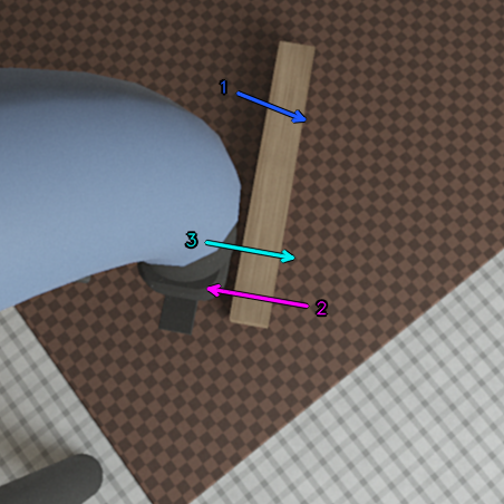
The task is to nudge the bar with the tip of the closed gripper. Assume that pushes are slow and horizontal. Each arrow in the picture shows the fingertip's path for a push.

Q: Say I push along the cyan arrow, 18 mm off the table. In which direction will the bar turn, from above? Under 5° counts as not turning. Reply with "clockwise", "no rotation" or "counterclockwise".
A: counterclockwise
